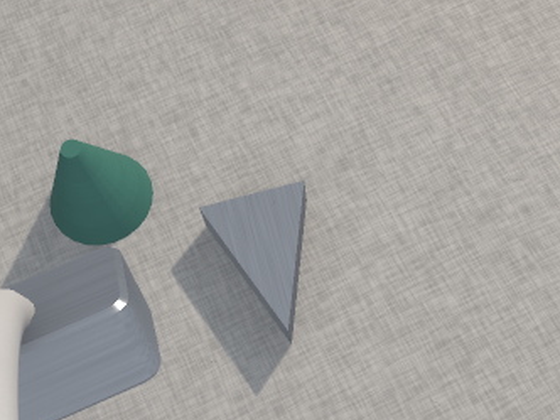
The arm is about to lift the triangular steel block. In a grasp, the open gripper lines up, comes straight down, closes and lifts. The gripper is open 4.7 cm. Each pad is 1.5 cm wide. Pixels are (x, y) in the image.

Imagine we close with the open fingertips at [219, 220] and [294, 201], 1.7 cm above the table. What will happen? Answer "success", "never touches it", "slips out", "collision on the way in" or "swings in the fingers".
collision on the way in
